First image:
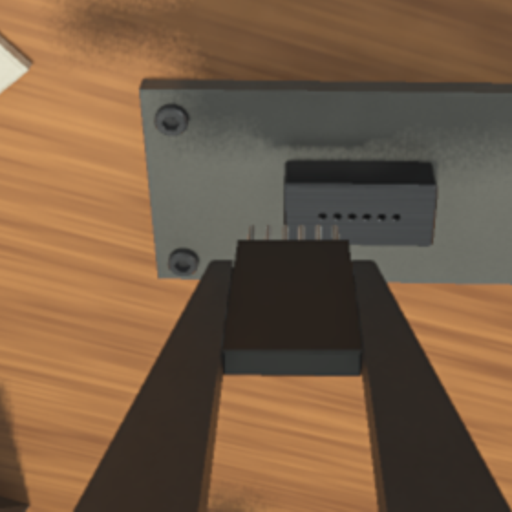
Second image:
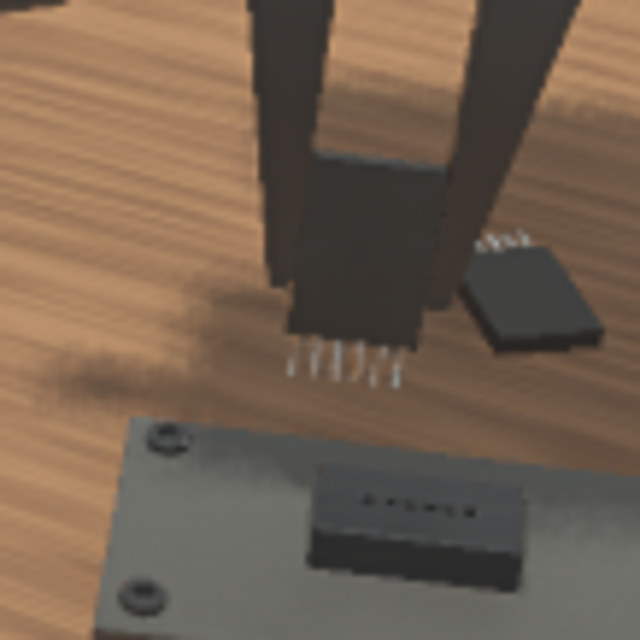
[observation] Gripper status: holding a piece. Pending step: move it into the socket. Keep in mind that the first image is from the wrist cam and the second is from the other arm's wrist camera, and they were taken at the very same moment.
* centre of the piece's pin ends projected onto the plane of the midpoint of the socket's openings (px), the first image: [295, 177]
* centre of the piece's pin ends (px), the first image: [293, 227]
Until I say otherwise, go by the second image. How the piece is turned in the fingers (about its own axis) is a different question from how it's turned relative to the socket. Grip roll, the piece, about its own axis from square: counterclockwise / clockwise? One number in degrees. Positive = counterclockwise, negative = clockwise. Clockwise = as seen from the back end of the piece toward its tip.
0
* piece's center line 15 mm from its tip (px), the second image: [362, 267]
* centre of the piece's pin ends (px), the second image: [344, 379]
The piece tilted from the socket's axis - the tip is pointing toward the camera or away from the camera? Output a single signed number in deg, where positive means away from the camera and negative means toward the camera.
-12
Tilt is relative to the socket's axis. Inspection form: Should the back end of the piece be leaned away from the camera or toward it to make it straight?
The back end should be leaned 12° toward the camera.
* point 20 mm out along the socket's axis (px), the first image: [367, 313]
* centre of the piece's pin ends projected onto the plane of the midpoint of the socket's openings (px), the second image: [332, 454]
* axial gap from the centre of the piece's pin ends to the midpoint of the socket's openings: 0.012 m
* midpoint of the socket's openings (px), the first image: [359, 217]
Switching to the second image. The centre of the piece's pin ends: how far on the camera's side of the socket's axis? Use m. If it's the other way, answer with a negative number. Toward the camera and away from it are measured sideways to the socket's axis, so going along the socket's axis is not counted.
-0.007
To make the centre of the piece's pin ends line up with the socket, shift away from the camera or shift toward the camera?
toward
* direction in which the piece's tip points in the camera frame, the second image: [-0.10, 0.90, 0.43]
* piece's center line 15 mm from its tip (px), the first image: [292, 290]
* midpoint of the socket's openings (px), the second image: [419, 505]
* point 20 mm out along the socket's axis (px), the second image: [444, 373]
